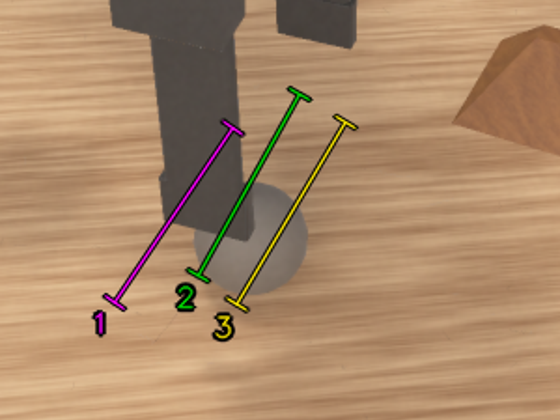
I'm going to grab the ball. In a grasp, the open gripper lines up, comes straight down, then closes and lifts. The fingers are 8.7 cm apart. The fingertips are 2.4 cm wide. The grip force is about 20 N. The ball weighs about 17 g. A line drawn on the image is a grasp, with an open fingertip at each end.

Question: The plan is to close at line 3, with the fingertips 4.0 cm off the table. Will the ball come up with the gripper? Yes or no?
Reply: No
